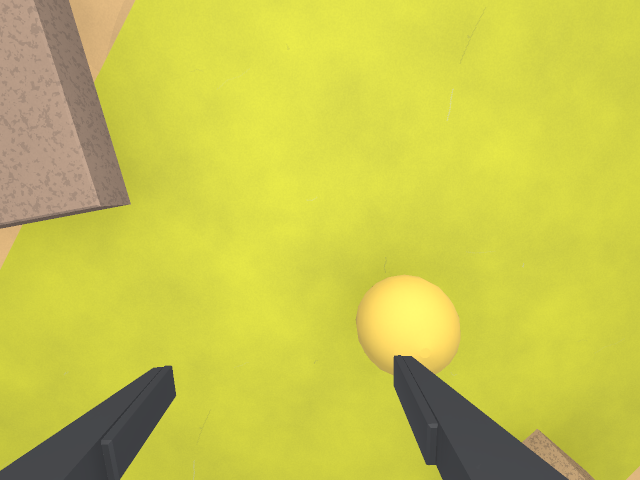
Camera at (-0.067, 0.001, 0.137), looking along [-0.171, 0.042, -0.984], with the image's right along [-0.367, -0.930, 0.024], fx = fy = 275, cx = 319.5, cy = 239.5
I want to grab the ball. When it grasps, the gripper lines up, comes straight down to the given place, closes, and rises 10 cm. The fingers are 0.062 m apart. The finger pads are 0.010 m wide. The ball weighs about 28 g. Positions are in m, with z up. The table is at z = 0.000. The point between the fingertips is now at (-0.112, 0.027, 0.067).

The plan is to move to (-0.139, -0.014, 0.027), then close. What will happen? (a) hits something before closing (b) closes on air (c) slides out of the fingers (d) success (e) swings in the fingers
d

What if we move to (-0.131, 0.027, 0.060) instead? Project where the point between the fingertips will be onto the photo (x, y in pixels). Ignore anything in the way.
(309, 411)

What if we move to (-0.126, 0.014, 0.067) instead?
(345, 397)

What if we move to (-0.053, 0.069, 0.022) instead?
(148, 218)

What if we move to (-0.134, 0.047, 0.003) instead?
(278, 343)

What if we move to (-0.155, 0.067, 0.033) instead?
(248, 436)

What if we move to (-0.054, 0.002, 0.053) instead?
(291, 150)

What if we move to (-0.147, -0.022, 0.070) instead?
(488, 422)
